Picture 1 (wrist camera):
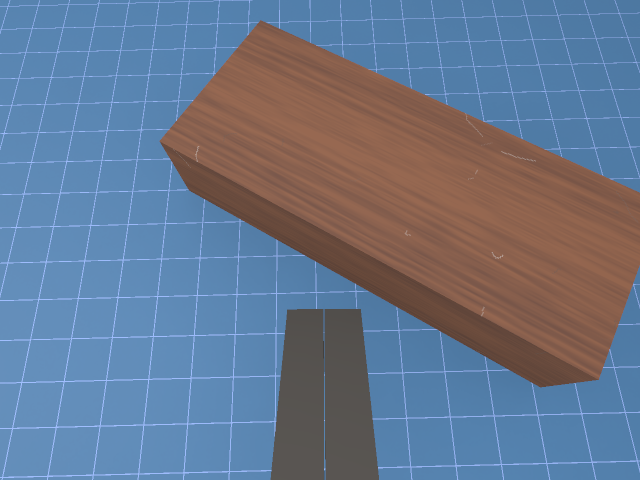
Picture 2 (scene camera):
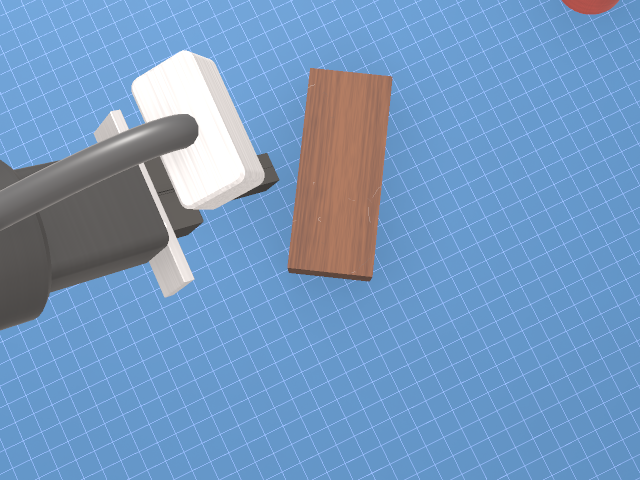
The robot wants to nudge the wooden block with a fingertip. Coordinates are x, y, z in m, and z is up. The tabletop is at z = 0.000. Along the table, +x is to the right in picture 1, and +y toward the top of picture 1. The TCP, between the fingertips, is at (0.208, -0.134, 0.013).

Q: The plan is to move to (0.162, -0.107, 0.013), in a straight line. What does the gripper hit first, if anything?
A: Nothing
